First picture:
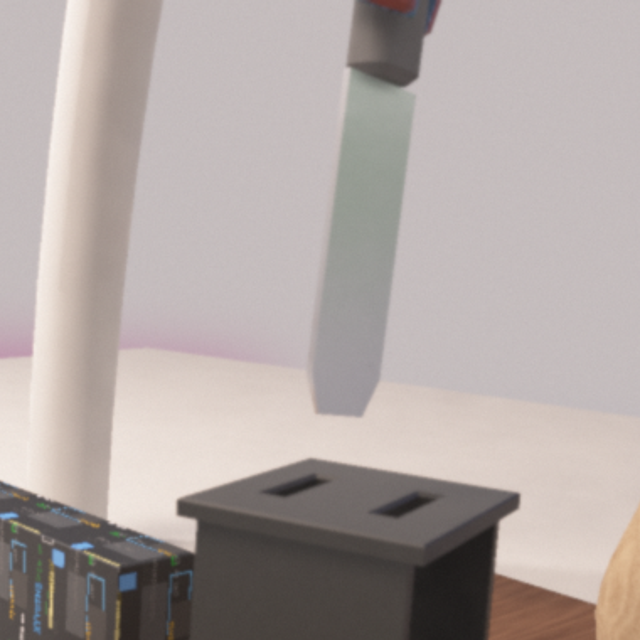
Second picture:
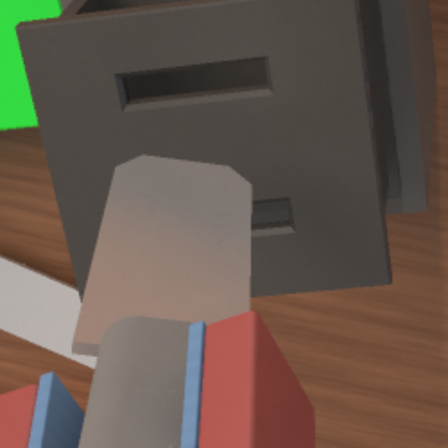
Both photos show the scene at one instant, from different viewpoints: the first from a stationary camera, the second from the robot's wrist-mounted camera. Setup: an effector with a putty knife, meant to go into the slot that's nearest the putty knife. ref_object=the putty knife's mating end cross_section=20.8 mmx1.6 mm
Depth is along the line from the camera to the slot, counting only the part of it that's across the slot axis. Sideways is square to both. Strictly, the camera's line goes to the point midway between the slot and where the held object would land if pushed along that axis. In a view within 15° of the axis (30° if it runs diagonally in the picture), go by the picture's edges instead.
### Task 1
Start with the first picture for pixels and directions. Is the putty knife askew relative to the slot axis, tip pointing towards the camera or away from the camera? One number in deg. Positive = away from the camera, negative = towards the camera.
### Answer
-6
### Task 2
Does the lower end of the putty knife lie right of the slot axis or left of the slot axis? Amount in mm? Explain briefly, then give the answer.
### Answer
Tip at [339, 415], slot at [301, 484]
Gap along the axis ≈ 15.6 mm
Pushed straight in, it lands at [333, 490]
Its miss has a component of 32.6 px right
Scale that way ≈ 4.83 px/mm
Offset = 32.6 / 4.83 = 6.7 mm
Answer: Right, 6.7 mm
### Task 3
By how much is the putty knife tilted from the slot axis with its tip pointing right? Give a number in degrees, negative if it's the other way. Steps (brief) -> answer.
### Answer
Tip at [339, 415]
50 mm back along its center line: [370, 170]
If it were straight, that would be at [357, 166]
The difference has a component of 13.6 px right
At about 5.01 px/mm, that's 13.6 / 5.01 = 2.7 mm
Its back end leans asin(2.7 / 50) = 3° that way, so its tip points left
Answer: -3
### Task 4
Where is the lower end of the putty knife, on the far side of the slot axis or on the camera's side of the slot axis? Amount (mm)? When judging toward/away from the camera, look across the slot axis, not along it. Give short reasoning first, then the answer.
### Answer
The first picture: tip at [339, 415], slot at [301, 484]
The second picture: tip at [185, 163], slot at [194, 84]
Let g be the gap along the axis, d the offset away from the first picture's camera, and s the offset to the right in the first picture
s ≈ 6.7 mm
In the first picture it looks 14.5 mm out along the axis: 0.98 g + 0.22 d = 14.5
In the second picture it looks 11.2 mm out along the axis: 0.34 g - 0.84 d + 0.43 s = 11.2
Solving: g = 15.6 mm, d = -3.6 mm
Answer: Camera's side, 3.6 mm
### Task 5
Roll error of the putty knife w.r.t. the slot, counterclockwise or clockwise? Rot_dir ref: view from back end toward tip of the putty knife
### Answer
Clockwise
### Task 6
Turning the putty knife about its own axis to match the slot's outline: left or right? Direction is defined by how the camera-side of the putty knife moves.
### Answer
Right
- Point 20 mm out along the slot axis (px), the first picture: [307, 389]
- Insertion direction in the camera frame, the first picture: [-0.07, 0.99, 0.15]
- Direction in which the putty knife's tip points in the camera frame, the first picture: [-0.12, 0.99, 0.04]
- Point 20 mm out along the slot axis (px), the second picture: [173, 125]
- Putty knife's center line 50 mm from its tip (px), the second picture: [168, 295]
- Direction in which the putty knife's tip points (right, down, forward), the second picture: [-0.02, -0.51, 0.86]
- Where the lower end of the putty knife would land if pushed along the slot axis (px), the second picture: [200, 129]
